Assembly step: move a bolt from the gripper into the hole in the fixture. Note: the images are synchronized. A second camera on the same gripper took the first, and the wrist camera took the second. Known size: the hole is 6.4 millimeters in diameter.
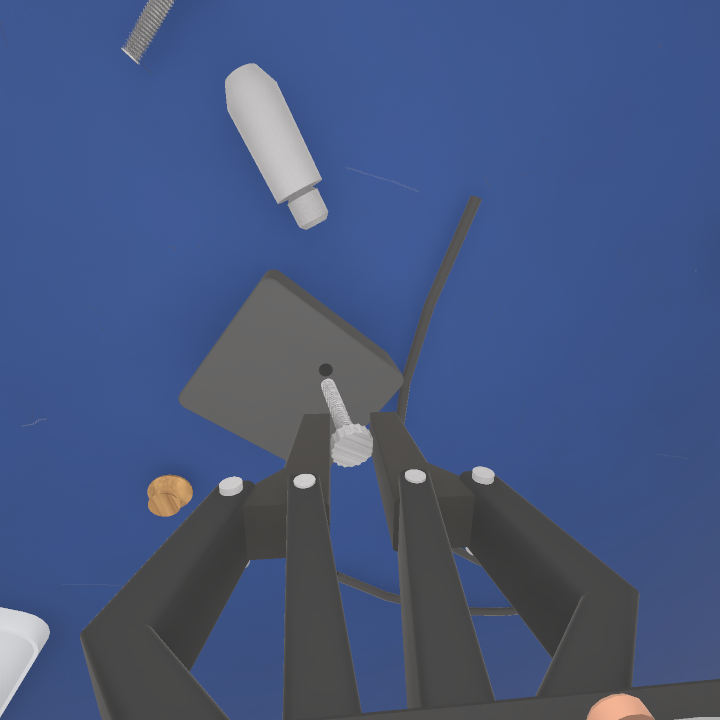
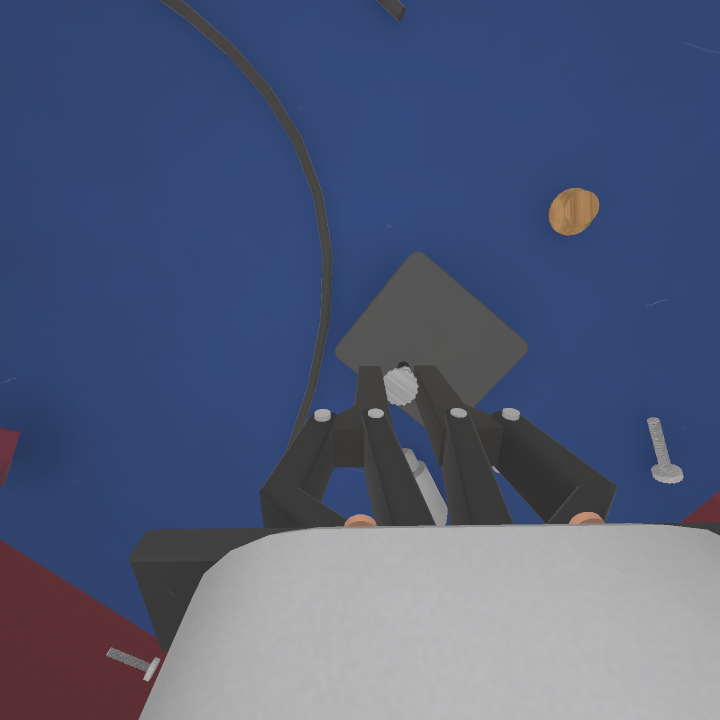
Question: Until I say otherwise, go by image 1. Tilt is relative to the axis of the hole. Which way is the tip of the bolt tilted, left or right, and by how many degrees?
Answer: Left, 6 degrees
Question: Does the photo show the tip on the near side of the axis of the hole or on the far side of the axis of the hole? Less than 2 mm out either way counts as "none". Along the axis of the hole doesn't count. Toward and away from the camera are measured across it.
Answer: none
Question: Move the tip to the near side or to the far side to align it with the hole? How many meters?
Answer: Near side, 0.0007 m
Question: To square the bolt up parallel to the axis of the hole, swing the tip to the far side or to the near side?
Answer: Far side
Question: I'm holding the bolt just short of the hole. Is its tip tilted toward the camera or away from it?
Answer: Toward the camera.
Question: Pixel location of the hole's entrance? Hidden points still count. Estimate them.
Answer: [325, 370]
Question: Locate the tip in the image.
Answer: [327, 384]
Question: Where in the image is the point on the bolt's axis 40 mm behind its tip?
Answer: [353, 449]
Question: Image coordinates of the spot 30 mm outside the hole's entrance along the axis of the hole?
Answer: [331, 402]
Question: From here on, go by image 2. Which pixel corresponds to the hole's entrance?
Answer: [403, 367]
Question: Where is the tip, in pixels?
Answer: [405, 372]
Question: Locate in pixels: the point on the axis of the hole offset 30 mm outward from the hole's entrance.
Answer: [407, 383]
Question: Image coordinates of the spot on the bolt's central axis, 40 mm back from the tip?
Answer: [399, 387]
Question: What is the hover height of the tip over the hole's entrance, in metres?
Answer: 0.0135 m
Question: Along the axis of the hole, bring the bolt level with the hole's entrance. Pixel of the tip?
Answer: [403, 365]
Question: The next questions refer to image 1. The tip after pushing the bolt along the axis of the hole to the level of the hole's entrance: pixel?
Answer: [325, 371]
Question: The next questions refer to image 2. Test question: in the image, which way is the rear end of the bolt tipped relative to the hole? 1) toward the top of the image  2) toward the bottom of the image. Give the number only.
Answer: 1
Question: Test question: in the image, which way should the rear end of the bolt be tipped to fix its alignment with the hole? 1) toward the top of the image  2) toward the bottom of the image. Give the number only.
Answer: 2
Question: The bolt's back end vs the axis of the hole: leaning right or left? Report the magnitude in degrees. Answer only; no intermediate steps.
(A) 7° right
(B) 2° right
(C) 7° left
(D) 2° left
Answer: C
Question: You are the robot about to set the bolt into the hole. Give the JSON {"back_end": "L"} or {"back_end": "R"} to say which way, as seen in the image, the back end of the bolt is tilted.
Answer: {"back_end": "L"}
